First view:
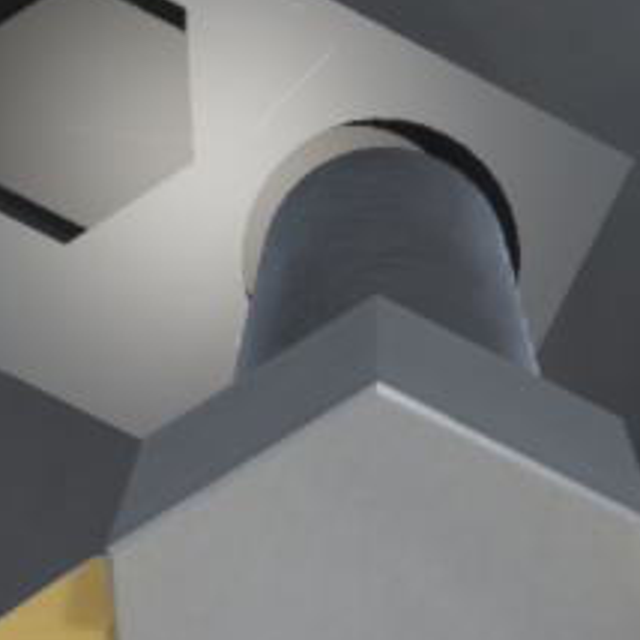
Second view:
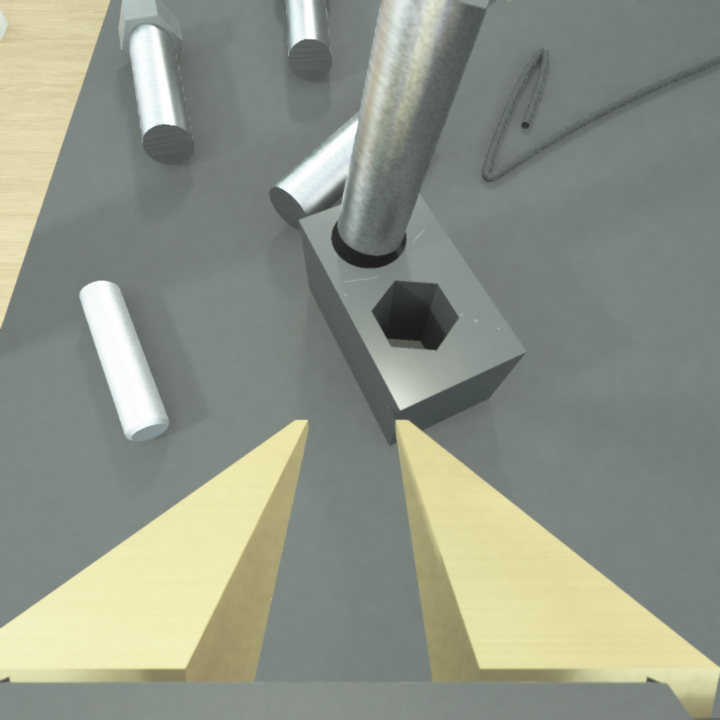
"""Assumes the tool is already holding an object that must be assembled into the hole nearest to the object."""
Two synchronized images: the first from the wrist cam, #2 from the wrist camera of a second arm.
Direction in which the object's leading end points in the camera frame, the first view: [-0.02, -0.23, 0.97]
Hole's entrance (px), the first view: (381, 258)
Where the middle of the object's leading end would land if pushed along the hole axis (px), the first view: (381, 267)

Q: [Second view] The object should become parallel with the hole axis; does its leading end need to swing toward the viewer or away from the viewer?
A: Away

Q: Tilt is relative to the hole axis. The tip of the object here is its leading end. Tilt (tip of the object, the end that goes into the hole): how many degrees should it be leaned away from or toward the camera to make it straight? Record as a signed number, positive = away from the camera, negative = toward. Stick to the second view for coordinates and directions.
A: 6.2°
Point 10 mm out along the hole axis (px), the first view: (388, 262)
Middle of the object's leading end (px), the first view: (384, 268)
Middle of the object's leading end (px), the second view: (370, 229)
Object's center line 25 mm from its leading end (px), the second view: (383, 185)

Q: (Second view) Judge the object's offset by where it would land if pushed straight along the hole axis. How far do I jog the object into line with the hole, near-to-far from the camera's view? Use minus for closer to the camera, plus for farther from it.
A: -0.9 mm

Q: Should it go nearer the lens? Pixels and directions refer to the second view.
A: Yes
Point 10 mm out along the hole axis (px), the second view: (369, 222)
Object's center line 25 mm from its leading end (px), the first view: (385, 319)
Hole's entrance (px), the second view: (368, 237)
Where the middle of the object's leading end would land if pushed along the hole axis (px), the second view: (370, 235)

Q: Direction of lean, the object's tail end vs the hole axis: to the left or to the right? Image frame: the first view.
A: Left

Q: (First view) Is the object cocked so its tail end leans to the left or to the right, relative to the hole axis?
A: Left
